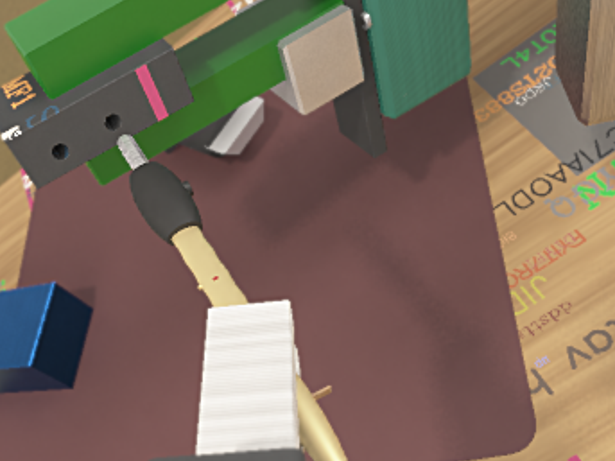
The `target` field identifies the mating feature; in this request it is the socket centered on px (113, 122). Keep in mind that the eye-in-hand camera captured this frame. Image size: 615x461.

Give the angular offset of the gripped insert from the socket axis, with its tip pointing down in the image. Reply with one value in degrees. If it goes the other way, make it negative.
-7
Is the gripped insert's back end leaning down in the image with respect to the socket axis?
yes
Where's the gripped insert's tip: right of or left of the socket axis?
left
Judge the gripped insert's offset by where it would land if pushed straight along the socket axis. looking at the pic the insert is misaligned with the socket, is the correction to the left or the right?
to the right
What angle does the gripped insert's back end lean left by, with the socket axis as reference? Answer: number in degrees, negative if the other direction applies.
-1
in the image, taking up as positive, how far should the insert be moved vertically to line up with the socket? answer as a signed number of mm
-6.9 mm
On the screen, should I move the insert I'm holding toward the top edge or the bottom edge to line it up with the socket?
bottom
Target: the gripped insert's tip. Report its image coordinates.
(125, 141)
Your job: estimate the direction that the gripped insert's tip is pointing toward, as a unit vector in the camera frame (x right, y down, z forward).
[-0.45, -0.70, 0.56]
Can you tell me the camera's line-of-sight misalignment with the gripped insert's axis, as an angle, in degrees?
37 degrees
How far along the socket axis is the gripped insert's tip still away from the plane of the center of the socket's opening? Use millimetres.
24.8 mm
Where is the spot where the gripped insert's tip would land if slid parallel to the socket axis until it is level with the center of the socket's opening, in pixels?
(93, 99)
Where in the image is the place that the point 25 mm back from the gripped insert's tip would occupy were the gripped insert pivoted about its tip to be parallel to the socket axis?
(164, 194)
